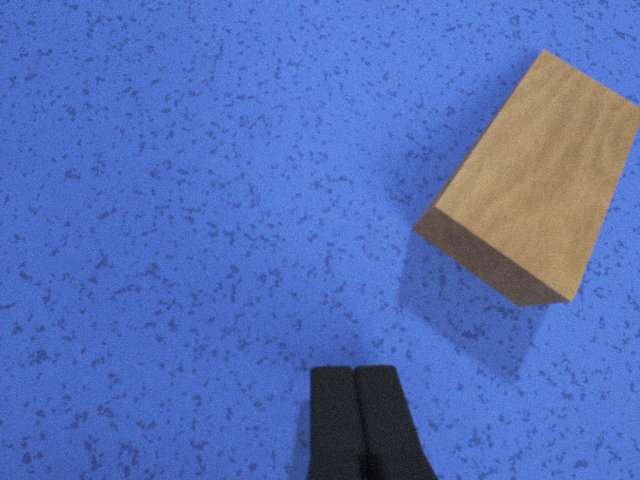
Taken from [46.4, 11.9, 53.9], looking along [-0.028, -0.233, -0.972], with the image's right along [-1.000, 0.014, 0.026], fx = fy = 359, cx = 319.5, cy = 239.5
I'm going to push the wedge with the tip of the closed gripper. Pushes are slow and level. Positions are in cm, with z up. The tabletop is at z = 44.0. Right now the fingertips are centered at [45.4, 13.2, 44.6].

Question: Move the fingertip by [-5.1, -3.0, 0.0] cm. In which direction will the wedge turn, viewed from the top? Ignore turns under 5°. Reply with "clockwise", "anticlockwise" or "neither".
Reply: anticlockwise
